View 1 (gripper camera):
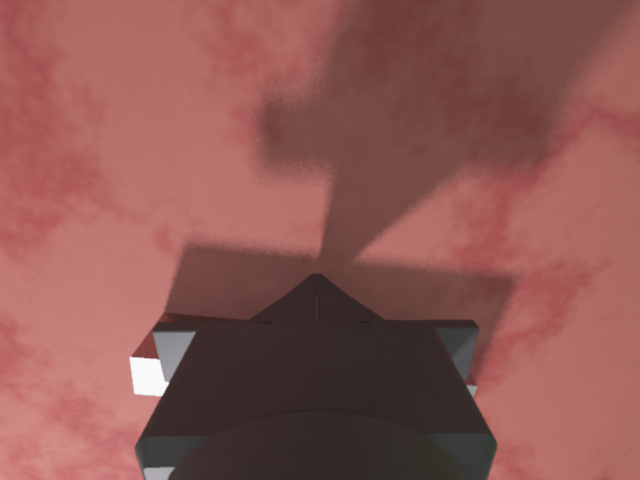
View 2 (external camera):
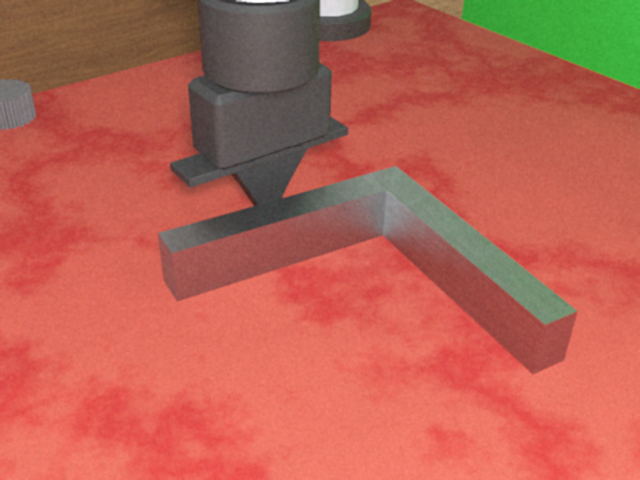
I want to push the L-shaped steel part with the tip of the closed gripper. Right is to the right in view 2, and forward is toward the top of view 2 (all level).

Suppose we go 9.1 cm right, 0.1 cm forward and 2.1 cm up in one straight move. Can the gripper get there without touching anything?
No.
